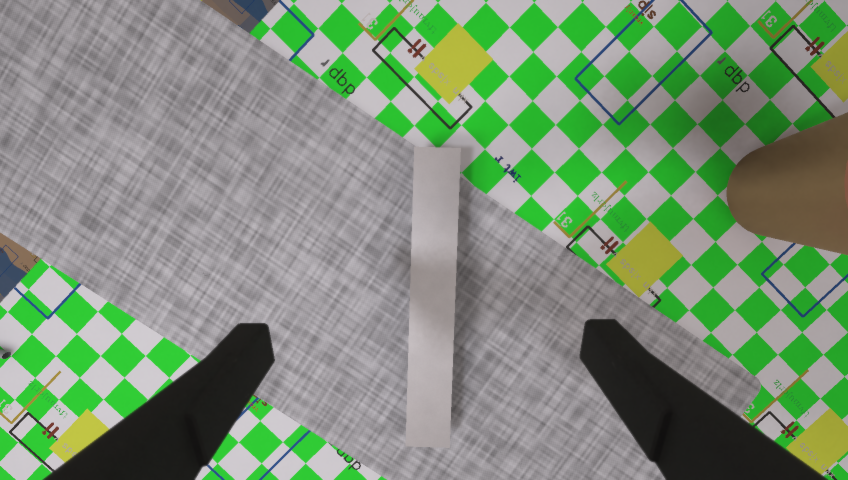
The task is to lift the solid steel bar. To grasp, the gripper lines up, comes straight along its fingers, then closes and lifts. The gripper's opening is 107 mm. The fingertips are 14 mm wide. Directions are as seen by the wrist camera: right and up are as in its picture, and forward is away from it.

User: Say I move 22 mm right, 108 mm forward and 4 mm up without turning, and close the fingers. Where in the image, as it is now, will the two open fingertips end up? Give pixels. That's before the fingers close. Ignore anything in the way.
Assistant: (378, 287) and (536, 285)

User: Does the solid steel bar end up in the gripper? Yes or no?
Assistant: Yes
